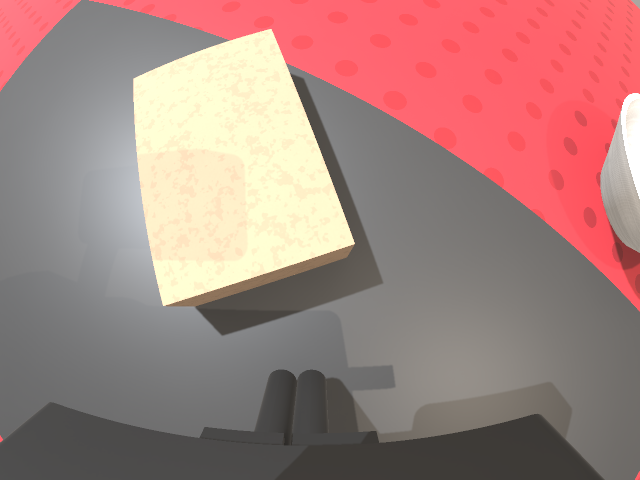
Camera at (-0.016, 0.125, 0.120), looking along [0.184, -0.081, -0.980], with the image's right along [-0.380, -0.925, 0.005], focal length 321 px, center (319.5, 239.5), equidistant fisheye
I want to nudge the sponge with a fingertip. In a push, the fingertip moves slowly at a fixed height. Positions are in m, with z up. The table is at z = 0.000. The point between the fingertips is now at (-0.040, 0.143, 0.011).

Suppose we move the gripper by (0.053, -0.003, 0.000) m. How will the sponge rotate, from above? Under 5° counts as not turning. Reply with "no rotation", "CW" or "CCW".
no rotation

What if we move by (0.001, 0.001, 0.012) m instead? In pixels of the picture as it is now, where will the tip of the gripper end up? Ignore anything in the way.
(291, 395)

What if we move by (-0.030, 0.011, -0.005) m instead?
(303, 461)

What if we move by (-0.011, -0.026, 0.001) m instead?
(379, 388)
